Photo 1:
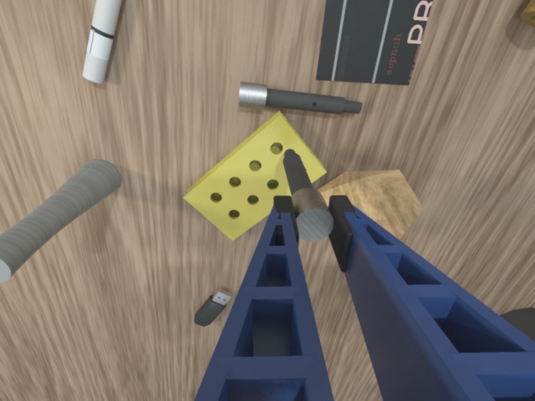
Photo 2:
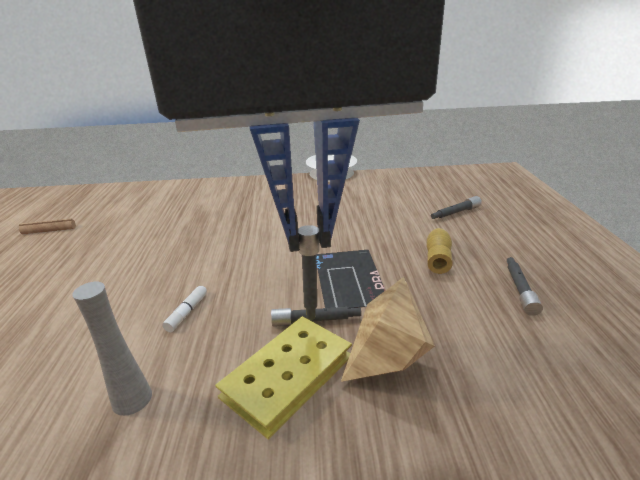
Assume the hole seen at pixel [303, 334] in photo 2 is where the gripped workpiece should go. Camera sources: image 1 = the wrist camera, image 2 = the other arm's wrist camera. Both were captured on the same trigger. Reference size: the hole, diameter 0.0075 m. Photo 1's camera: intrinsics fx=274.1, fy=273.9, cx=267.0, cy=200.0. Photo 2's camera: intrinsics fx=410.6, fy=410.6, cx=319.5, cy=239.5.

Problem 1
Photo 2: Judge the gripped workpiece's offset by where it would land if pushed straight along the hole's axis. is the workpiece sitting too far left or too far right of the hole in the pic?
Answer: too far right

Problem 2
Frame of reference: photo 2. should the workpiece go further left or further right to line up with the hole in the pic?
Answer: further left

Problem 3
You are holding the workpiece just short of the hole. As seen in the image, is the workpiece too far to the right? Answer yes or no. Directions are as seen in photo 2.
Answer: Yes

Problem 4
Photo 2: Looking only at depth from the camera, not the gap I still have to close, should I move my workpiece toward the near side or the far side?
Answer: Toward the near side.

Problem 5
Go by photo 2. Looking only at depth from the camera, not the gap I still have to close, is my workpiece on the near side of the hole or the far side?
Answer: It's on the far side.

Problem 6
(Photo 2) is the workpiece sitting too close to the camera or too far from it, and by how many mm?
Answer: too far from the camera, 1.9 mm
